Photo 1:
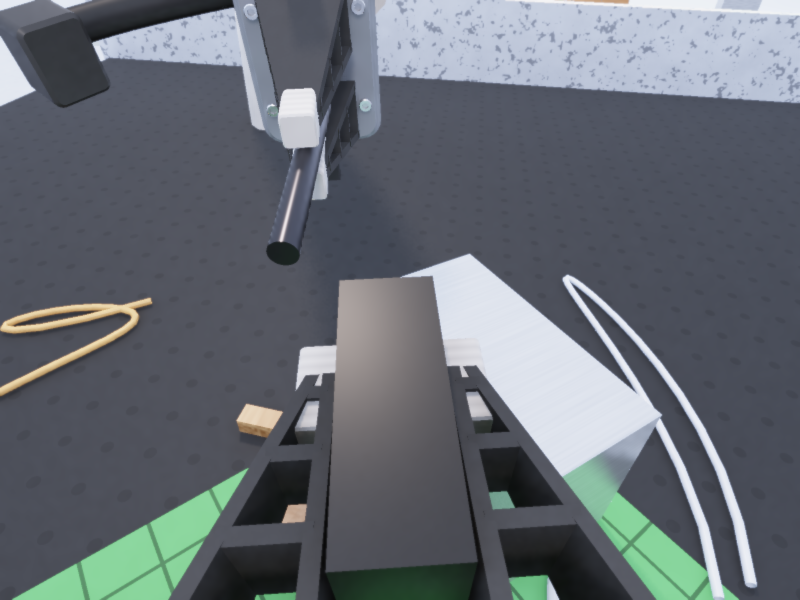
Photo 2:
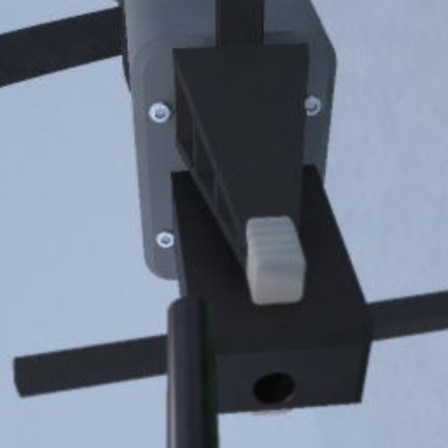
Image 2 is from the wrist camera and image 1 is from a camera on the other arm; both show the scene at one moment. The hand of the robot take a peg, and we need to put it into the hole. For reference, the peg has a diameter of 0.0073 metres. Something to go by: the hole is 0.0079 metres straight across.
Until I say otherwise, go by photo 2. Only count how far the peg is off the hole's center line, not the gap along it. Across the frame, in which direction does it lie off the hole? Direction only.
left

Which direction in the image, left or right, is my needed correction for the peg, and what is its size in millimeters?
Right, 12 mm

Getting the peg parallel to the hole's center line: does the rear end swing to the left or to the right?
Right

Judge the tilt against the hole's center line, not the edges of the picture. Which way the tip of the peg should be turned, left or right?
It should be turned to the left.

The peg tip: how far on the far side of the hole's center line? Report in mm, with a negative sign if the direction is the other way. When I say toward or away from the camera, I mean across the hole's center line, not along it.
-27

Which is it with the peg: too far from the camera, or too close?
Too close to the camera, 27 mm.

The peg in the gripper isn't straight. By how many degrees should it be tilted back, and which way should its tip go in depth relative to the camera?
3.3°, tip away from the camera

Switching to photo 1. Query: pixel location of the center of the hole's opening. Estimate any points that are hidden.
[396, 317]

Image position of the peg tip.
[283, 253]

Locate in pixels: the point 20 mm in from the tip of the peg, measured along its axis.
[296, 198]

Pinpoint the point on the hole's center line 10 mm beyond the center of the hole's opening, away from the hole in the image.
[394, 288]

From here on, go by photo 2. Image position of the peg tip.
[190, 313]

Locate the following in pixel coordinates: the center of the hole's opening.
[274, 389]

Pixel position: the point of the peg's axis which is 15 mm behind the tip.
[191, 383]

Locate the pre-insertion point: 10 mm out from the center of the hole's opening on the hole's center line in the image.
[283, 428]

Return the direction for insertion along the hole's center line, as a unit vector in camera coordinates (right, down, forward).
[-0.11, -0.71, 0.69]

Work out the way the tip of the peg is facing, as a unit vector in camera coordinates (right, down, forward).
[-0.04, -0.76, 0.64]

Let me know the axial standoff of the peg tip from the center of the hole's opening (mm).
6

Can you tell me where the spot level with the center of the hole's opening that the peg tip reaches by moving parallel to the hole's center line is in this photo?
[186, 288]

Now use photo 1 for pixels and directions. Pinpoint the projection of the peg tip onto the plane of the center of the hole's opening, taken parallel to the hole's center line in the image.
[279, 272]

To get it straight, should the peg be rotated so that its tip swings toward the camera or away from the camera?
Toward the camera

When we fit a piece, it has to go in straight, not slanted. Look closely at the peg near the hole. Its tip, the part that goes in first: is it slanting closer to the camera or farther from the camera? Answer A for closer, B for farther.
B
